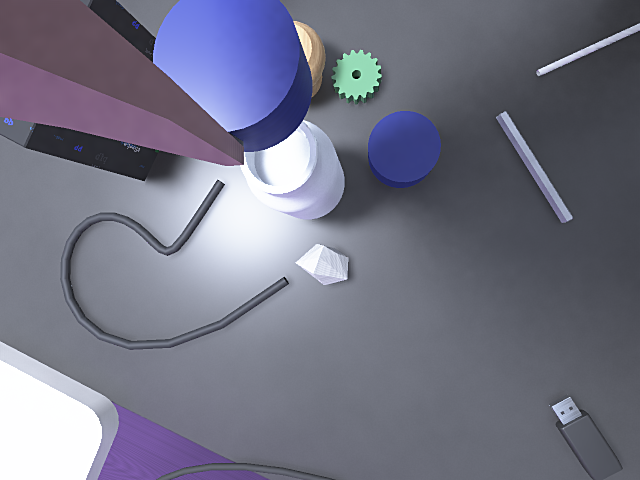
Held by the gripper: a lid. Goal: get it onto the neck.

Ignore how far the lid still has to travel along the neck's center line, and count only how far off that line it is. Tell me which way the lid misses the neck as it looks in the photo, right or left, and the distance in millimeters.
Right, 1.8 millimeters
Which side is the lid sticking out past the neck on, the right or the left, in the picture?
right
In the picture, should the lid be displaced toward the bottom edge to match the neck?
Yes
